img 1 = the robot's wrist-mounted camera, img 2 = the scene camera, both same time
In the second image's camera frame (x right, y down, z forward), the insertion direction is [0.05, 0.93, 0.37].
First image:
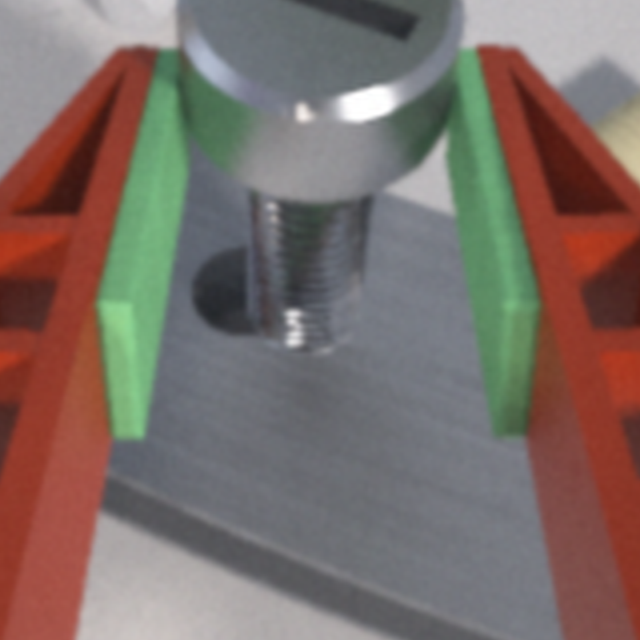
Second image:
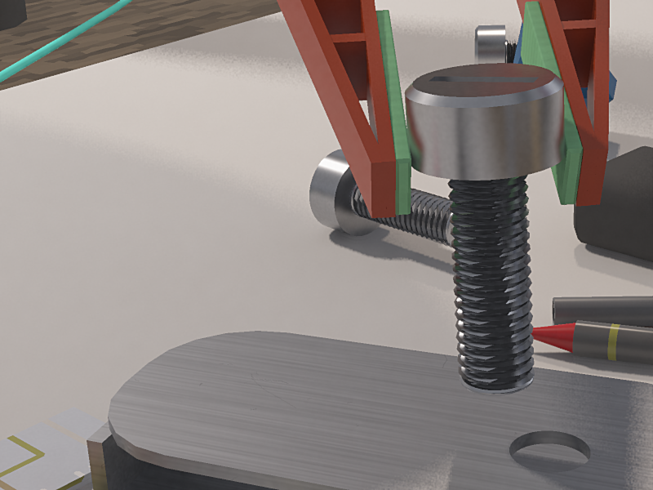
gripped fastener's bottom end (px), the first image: [305, 309]
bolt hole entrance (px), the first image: [245, 290]
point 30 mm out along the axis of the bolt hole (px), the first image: [231, 125]
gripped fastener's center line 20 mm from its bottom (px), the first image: [310, 202]
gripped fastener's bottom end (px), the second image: [496, 380]
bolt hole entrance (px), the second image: [549, 451]
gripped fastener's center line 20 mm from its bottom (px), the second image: [491, 261]
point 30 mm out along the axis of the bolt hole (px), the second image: [552, 271]
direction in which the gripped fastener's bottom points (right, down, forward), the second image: [0.09, 0.93, 0.35]
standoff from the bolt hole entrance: 8.6 mm
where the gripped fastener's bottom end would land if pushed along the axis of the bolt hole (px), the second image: [496, 428]
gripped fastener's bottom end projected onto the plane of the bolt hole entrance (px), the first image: [305, 350]

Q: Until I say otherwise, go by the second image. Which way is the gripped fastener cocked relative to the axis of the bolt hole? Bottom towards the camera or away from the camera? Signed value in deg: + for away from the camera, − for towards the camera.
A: -1

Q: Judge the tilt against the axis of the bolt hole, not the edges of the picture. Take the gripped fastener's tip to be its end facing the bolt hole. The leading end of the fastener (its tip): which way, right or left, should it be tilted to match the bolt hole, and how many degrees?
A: Left, 2°

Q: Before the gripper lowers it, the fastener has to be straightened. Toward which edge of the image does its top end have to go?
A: Right

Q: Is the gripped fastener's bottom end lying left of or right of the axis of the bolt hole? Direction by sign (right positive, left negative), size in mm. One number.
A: -8.2

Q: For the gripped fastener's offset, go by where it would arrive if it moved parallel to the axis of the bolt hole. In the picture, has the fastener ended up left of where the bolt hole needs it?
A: Yes

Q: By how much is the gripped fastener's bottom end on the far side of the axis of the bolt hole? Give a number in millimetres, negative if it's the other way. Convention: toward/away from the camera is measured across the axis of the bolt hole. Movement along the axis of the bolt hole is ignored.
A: 6.5

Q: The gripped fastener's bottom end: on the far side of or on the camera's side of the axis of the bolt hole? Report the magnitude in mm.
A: 6.5 mm to the far side

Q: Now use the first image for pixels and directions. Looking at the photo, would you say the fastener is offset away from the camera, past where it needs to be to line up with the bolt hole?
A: No

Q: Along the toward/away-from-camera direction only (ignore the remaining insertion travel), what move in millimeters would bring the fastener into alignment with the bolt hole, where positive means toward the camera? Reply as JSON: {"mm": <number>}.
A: {"mm": -8.2}
